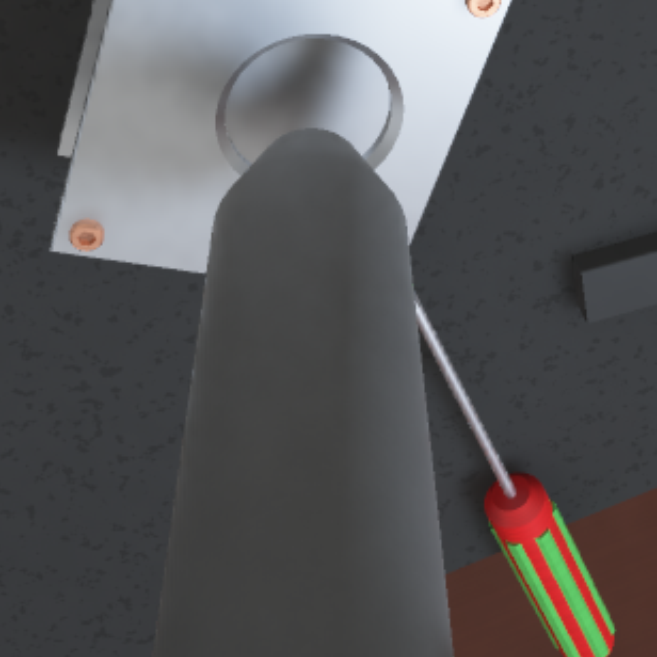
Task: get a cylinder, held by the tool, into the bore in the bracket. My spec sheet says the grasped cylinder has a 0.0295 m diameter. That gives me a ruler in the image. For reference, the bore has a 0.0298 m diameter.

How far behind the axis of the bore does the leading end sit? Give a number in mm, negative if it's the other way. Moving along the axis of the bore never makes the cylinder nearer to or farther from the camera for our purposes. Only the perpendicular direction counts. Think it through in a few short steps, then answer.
Leading end at (311, 172), bore at (310, 118)
Gap along the axis ≈ 15.0 mm
Pushed straight in, it lands at (298, 125)
Its miss has a component of 3.5 px away from the viewer
Scale that way ≈ 4.84 px/mm
Offset = 3.5 / 4.84 = 0.7 mm
Answer: 0.7
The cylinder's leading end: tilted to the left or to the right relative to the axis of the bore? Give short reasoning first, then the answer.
Leading end at (311, 172)
50 mm back along its center line: (307, 389)
If it were straight, that would be at (367, 387)
The difference has a component of 57.7 px to the left
At about 7.89 px/mm, that's 57.7 / 7.89 = 7.3 mm
Its rear end leans asin(7.3 / 50) = 8° that way, so its leading end points to the right
Answer: right
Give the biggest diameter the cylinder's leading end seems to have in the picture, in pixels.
104 px
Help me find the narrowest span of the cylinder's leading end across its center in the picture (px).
87 px
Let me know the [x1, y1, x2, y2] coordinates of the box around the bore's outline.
[226, 43, 393, 189]
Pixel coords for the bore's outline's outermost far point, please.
(328, 185)
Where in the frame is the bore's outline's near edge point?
(291, 46)
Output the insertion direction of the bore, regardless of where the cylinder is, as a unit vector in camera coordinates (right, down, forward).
[-0.18, -0.49, 0.85]
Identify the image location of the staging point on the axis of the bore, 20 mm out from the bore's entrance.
(328, 182)
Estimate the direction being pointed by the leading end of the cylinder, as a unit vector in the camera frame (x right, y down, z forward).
[-0.03, -0.49, 0.87]
